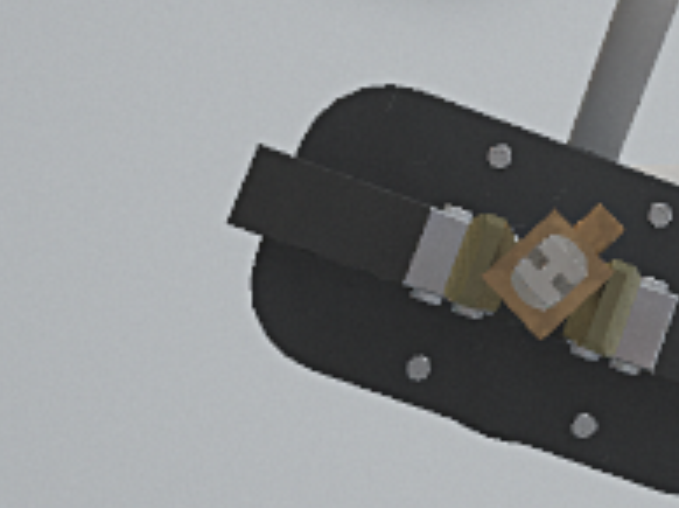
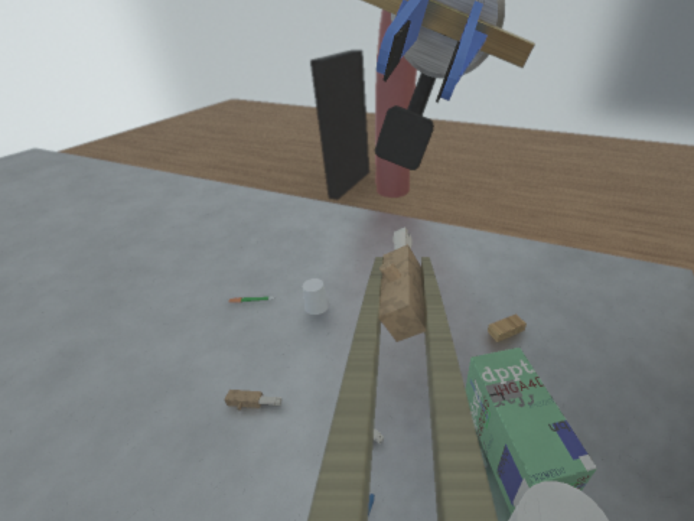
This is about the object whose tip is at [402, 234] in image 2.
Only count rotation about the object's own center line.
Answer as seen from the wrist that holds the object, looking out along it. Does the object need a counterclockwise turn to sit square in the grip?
no
